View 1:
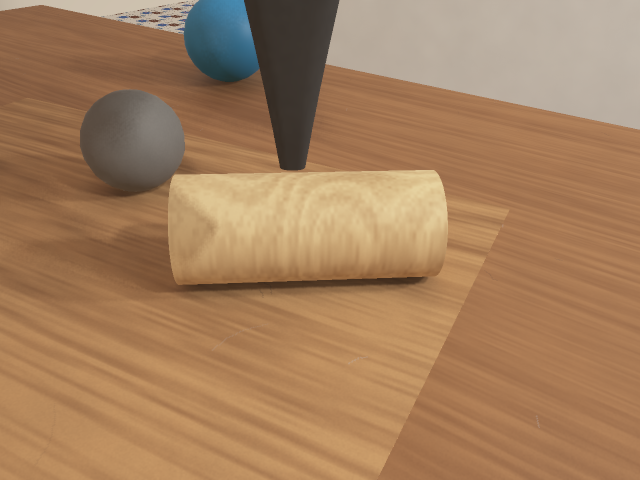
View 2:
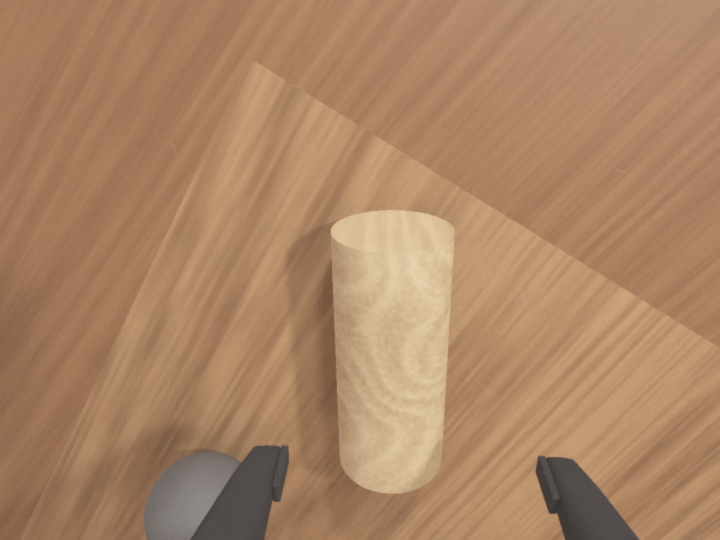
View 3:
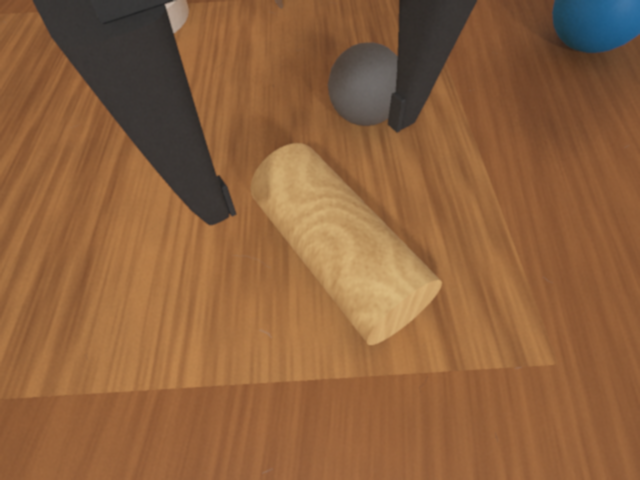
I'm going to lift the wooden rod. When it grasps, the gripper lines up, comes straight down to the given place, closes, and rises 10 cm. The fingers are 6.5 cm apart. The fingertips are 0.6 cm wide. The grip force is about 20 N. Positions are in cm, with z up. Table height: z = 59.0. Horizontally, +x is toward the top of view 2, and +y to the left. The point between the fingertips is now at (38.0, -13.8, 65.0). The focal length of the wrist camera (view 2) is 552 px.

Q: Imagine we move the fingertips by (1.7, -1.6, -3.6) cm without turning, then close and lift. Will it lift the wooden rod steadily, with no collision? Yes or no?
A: No

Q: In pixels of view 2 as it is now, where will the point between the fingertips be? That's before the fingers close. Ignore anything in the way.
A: (460, 334)

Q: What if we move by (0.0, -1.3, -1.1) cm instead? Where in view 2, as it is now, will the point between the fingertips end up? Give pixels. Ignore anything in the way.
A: (456, 429)

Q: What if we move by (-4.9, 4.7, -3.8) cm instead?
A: (273, 480)

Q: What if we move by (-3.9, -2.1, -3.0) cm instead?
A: (464, 484)

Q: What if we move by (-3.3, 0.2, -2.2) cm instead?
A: (400, 486)

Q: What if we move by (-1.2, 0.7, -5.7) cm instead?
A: (384, 371)

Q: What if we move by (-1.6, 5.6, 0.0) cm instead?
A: (208, 494)

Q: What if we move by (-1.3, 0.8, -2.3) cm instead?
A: (379, 436)

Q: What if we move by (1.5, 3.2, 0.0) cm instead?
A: (286, 407)
